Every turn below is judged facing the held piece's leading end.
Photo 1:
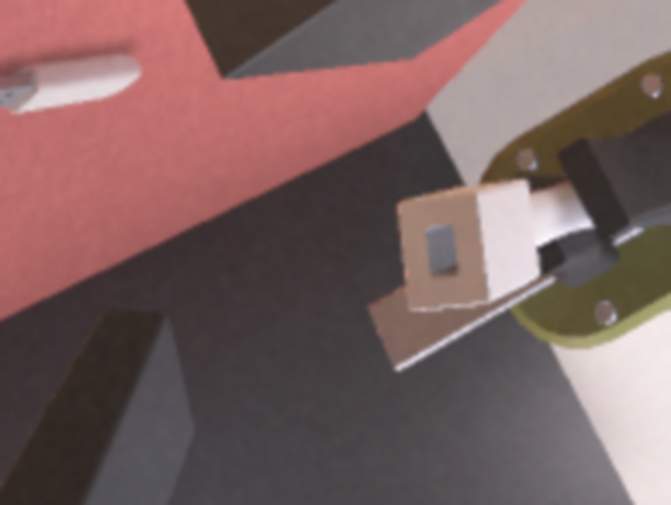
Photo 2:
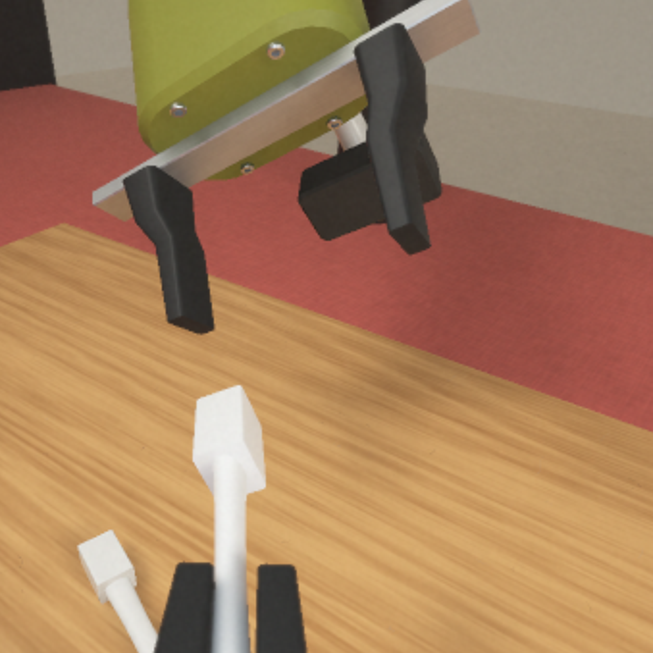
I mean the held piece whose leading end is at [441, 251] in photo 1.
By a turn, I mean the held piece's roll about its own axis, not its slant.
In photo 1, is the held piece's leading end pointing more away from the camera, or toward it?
Toward
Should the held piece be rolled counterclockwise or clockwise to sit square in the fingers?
Counterclockwise
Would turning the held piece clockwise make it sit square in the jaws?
No
